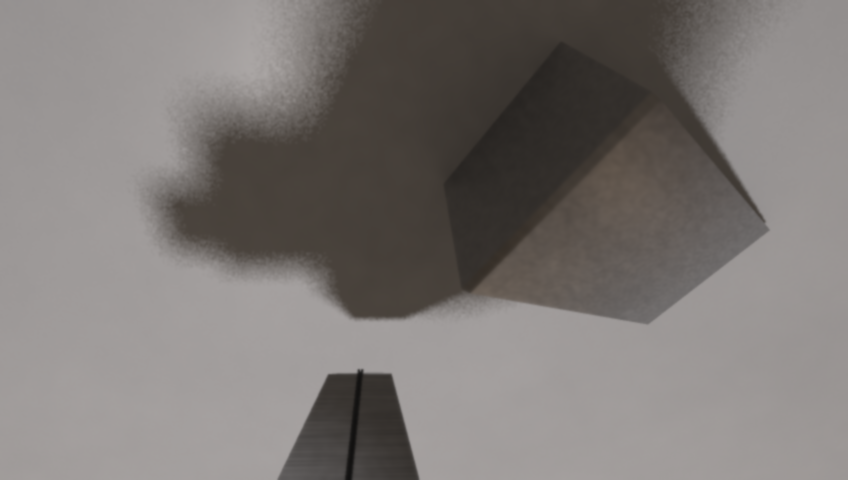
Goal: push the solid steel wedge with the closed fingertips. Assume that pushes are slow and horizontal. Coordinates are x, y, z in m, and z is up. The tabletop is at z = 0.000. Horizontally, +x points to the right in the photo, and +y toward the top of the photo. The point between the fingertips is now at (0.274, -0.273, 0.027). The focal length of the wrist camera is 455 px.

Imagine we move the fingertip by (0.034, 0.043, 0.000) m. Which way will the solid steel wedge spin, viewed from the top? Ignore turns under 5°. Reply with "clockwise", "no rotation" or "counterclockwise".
clockwise
